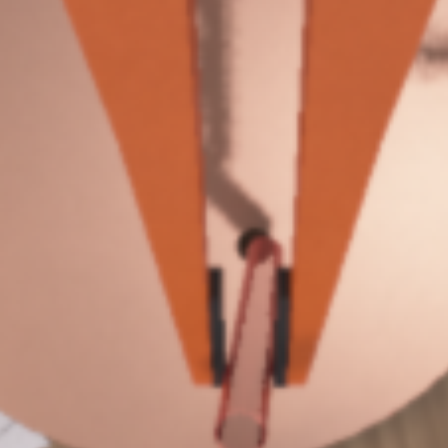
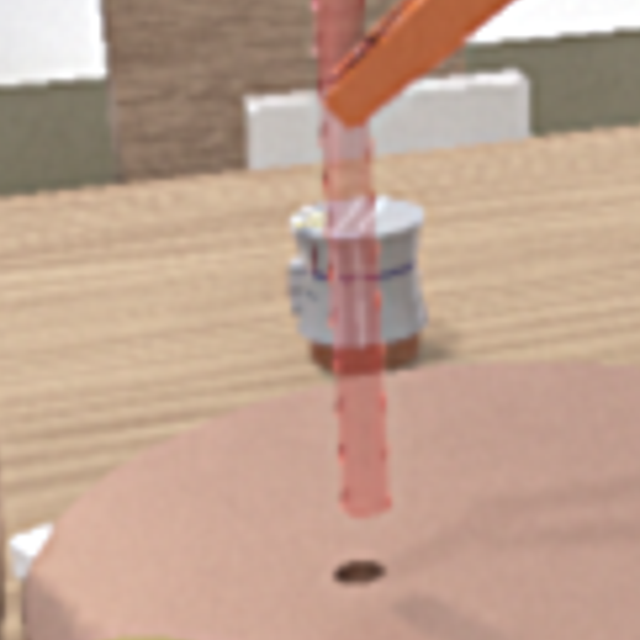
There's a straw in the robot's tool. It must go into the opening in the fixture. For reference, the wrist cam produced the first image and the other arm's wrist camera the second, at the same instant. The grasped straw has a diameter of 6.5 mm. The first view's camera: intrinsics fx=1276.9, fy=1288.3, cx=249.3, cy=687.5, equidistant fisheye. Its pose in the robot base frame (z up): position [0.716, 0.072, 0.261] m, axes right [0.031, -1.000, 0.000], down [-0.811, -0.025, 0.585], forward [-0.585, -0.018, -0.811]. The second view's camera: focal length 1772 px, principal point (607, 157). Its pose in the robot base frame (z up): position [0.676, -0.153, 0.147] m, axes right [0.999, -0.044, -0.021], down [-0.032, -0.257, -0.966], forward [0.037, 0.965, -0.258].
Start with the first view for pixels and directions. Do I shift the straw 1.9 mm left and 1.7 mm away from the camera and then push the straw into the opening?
No. Tilt the straw's rear end 3° right, pivoting on its tip. Then make that move, and push it straight in.
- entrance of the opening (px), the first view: (255, 246)
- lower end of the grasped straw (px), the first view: (266, 253)
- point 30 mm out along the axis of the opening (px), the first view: (255, 297)
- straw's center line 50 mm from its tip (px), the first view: (251, 353)
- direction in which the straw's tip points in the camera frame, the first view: [0.05, -0.58, 0.81]
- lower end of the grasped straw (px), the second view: (366, 508)
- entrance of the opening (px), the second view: (358, 572)
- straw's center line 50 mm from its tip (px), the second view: (346, 144)
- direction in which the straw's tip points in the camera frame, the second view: [0.02, 0.98, 0.21]
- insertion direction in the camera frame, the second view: [0.02, 0.97, 0.26]
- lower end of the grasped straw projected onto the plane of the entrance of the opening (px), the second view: (371, 578)
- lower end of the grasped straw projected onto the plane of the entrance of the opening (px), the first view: (265, 237)
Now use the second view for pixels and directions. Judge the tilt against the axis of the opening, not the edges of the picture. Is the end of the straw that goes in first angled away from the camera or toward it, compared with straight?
toward
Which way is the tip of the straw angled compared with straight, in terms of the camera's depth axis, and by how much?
Toward the camera, 3°
